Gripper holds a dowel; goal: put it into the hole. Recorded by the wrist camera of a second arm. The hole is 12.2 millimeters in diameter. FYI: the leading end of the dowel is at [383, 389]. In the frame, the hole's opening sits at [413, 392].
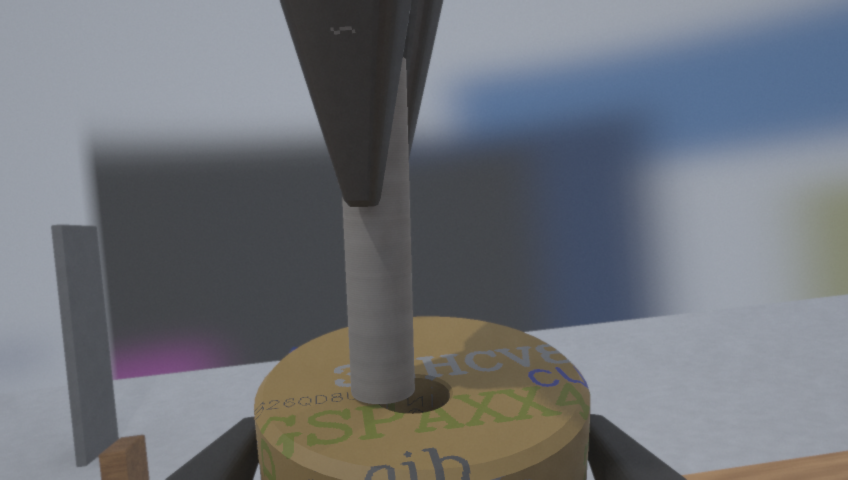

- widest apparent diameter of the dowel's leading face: 63 px
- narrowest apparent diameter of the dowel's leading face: 27 px
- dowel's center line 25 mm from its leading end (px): [377, 242]
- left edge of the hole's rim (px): [376, 394]
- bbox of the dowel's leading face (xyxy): [351, 377, 414, 404]
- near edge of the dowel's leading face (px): [382, 404]
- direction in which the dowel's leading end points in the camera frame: [0.02, 0.99, 0.15]
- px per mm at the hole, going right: 6.0
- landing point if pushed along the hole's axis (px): [383, 392]

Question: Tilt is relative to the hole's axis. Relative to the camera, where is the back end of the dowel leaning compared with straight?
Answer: Away from the camera

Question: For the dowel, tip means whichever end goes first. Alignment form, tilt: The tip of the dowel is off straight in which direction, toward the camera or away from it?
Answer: The tip is off straight by 4° toward the camera.

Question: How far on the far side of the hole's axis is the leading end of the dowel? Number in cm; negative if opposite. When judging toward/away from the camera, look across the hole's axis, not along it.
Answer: 0.05
